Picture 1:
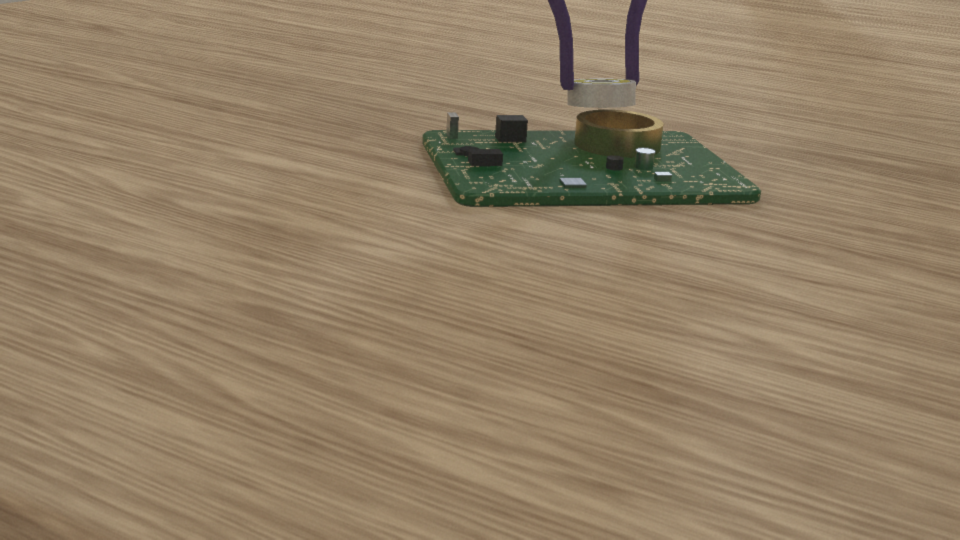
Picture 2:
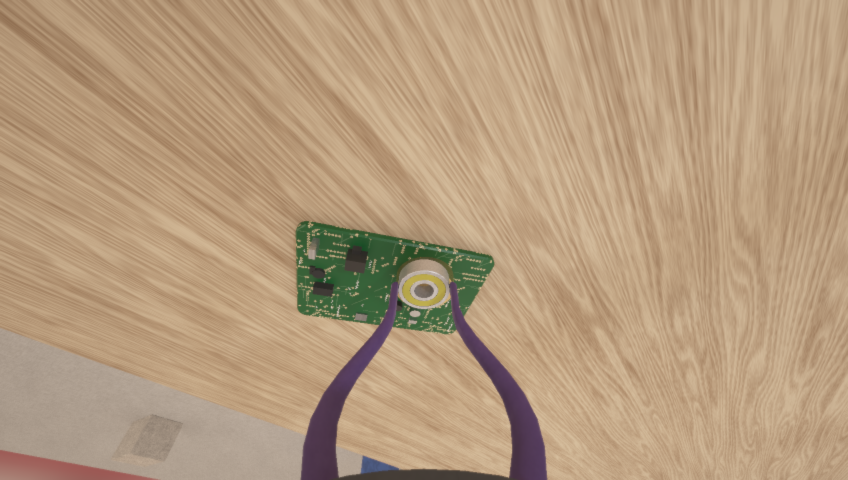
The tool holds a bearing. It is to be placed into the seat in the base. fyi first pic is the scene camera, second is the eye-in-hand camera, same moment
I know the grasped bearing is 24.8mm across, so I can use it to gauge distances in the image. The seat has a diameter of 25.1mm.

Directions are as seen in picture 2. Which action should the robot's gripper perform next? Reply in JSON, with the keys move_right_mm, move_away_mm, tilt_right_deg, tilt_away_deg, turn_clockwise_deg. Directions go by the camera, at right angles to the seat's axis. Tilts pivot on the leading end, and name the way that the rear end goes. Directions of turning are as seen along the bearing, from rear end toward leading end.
{"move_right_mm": 0.6, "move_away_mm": 12.5, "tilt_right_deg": 0, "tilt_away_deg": 9, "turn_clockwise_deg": 0}
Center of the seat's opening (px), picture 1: [619, 120]
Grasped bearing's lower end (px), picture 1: [601, 104]
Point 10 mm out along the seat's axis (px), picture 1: [622, 92]
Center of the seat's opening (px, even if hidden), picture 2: [425, 290]
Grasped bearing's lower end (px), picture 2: [423, 279]
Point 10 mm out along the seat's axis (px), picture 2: [425, 306]
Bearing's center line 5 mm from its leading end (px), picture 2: [423, 285]
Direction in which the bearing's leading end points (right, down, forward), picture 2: [0.00, -0.56, 0.83]
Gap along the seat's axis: 2.8 mm
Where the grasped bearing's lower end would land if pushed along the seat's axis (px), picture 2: [423, 274]
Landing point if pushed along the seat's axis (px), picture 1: [600, 111]
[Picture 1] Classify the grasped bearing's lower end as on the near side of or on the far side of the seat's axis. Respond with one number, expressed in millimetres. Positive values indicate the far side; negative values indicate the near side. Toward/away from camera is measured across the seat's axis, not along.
10.2
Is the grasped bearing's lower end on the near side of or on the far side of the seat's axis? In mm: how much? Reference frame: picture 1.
Far side, 10.2 mm
